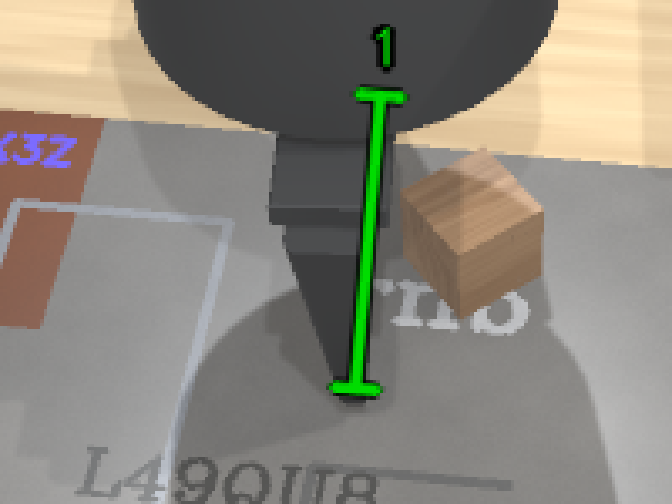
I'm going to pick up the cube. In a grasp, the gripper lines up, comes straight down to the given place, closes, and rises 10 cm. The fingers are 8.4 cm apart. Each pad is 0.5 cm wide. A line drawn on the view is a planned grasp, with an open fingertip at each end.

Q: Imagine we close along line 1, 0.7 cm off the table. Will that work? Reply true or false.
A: false
